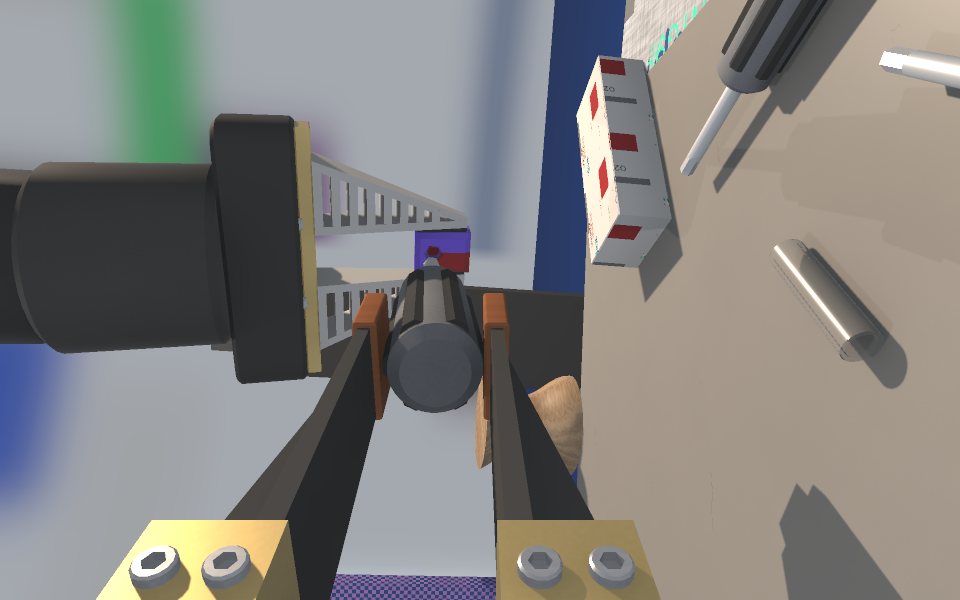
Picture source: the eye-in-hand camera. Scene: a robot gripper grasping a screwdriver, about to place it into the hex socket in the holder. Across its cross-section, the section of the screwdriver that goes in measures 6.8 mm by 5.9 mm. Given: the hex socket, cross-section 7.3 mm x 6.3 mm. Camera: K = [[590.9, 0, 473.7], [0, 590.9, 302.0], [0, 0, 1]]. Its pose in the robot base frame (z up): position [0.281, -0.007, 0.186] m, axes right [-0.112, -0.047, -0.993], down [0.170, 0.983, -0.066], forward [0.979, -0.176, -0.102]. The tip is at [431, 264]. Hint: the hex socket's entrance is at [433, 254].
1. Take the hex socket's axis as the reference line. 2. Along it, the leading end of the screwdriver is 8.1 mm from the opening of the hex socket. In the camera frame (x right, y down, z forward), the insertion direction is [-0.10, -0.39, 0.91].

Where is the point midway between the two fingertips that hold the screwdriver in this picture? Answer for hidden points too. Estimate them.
[436, 338]
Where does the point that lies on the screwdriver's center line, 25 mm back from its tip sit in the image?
[431, 277]
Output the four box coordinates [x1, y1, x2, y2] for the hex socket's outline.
[425, 247, 441, 261]
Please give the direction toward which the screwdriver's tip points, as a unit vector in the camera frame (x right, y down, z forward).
[-0.08, -0.27, 0.96]
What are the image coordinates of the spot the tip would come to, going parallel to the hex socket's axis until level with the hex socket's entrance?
[430, 258]
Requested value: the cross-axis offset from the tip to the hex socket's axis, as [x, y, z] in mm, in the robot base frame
[-0.9, -1.4, -1.1]
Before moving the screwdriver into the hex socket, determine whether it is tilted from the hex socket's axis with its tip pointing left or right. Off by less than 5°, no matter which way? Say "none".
none
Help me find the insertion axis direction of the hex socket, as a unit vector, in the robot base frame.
[0.84, -0.54, 0.03]
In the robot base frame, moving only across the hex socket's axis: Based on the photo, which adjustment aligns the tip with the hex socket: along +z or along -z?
-z
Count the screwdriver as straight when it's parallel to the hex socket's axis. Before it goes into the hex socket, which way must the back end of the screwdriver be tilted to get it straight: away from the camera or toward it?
The back end must be tilted 8° away from the camera.
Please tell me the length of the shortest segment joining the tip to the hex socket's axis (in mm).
2
